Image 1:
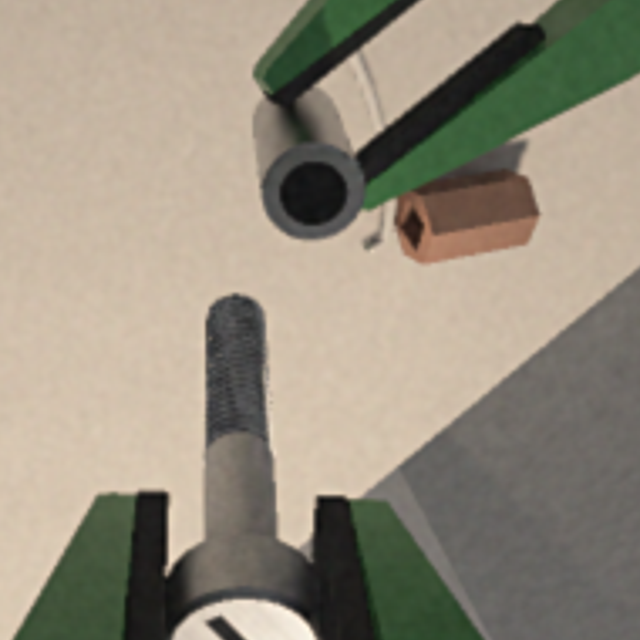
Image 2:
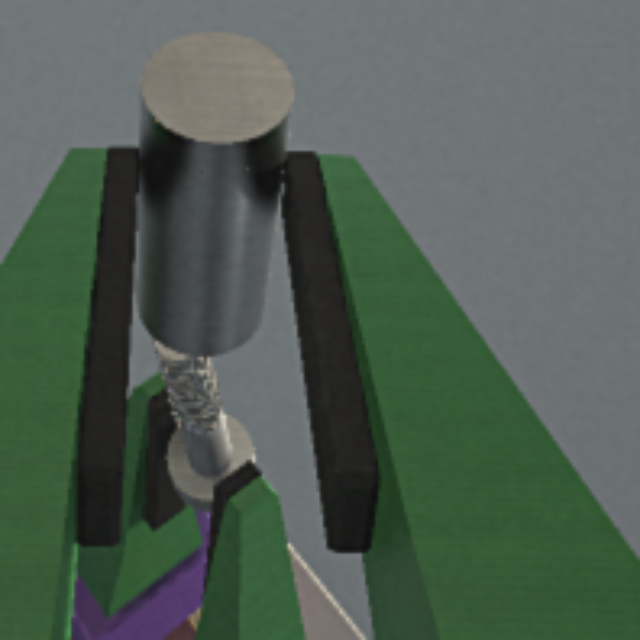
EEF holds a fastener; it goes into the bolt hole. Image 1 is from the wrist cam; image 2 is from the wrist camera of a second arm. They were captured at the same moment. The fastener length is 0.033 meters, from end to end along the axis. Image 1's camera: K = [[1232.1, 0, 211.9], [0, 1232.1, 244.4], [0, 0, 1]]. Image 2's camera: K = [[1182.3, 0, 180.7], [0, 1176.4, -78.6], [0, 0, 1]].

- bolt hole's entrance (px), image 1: [313, 193]
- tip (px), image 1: [235, 316]
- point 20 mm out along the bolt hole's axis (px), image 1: [334, 275]
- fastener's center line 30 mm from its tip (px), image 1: [242, 605]
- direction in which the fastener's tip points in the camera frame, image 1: [0.00, -0.54, 0.84]
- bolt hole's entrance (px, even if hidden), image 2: [200, 302]
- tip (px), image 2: [178, 336]
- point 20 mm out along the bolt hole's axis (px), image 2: [189, 435]
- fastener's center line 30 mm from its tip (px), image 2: [211, 459]
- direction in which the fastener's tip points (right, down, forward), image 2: [-0.12, -0.70, -0.70]
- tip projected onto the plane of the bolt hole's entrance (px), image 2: [186, 209]
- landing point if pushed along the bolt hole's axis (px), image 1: [231, 235]

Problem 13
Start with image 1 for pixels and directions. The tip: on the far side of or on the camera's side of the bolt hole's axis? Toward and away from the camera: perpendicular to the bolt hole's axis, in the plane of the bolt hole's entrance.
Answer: far side

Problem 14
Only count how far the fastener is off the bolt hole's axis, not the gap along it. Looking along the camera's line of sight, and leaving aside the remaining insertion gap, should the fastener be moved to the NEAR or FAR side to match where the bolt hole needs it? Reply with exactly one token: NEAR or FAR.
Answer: NEAR

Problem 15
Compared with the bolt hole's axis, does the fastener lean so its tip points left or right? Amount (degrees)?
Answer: right, 2°

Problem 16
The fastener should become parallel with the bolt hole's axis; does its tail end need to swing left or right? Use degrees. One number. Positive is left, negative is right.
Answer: -2

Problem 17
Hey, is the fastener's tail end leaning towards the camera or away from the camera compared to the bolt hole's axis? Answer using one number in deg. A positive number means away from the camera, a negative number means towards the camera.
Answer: +11

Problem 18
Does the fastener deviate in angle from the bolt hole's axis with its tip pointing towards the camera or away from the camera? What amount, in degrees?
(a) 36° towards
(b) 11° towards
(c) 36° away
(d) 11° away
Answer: b

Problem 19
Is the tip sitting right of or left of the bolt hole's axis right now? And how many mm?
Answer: left, 8.3 mm

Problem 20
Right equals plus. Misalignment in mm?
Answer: -8.3 mm
